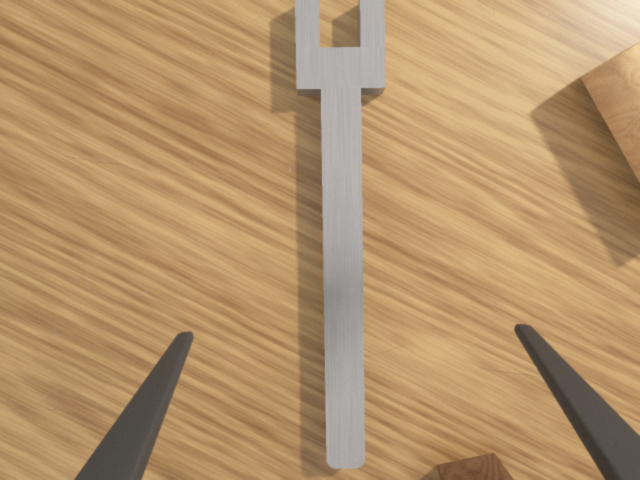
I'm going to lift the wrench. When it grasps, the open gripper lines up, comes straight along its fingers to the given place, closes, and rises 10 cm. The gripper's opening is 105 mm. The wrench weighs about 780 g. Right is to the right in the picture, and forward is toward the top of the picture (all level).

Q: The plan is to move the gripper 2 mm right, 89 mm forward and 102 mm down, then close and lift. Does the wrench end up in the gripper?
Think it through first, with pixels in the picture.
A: Open fingertips: [248, 126] and [438, 122]
Their height above the table: 23 mm
Way in: clear.
Between the pads: nothing. They close 9 mm short of it.
Answer: No

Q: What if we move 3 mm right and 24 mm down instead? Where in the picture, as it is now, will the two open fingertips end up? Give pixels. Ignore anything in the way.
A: [218, 318] and [493, 312]

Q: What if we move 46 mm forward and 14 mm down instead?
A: [203, 196] and [499, 189]

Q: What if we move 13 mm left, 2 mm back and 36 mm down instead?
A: [188, 316] and [443, 310]

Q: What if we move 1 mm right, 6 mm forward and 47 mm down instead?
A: [227, 292] and [468, 287]
